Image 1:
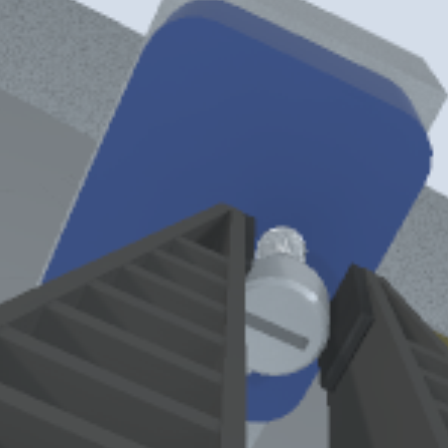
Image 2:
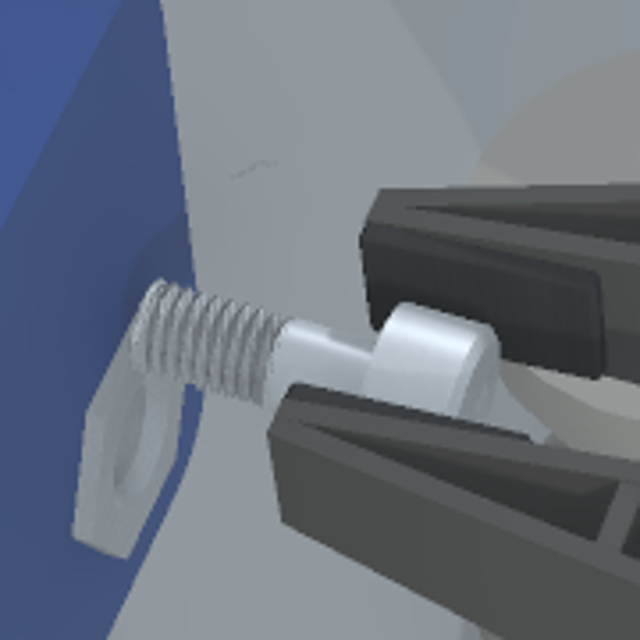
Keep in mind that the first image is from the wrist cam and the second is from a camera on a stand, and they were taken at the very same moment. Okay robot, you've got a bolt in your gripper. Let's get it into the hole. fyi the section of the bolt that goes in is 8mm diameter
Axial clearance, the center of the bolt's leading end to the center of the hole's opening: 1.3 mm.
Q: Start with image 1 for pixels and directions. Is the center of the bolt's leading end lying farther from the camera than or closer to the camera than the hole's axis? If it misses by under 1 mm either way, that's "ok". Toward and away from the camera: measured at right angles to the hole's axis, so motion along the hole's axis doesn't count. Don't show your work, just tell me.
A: closer

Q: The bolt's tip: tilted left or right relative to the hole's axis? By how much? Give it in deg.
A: right, 1°

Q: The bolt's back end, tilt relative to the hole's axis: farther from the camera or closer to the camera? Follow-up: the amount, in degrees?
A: farther, 3°

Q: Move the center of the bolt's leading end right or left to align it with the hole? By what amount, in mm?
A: left, 6.1 mm
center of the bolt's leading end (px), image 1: x=281, y=248
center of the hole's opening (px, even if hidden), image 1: x=237, y=317
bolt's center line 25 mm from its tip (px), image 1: x=274, y=319
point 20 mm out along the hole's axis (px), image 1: x=230, y=371
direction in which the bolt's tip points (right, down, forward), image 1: [0.08, -0.42, 0.90]
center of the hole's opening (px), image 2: x=141, y=438
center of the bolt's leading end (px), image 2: x=145, y=323
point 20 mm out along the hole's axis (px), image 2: x=365, y=497
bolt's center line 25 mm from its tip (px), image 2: x=434, y=408
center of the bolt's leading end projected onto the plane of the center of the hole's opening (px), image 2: x=130, y=320
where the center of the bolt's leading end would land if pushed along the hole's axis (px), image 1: x=281, y=245
